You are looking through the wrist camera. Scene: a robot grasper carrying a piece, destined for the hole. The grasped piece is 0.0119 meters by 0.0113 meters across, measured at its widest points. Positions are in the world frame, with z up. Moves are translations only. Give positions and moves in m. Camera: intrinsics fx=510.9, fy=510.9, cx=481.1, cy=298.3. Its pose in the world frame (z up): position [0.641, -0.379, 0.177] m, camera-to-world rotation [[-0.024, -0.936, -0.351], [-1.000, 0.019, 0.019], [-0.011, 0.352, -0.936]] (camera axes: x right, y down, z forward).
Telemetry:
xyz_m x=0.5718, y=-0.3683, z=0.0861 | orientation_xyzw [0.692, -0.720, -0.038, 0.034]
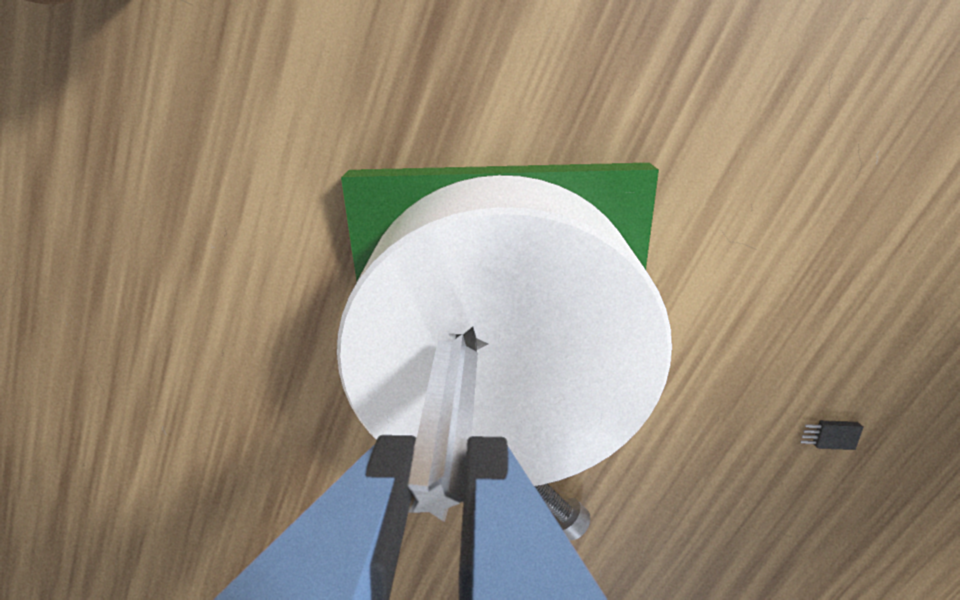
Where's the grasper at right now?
x=0.5718, y=-0.3683, z=0.0861
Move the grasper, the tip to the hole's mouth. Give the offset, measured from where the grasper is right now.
x=0.0004, y=-0.0030, z=-0.0032
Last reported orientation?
[0.692, -0.720, -0.038, 0.034]
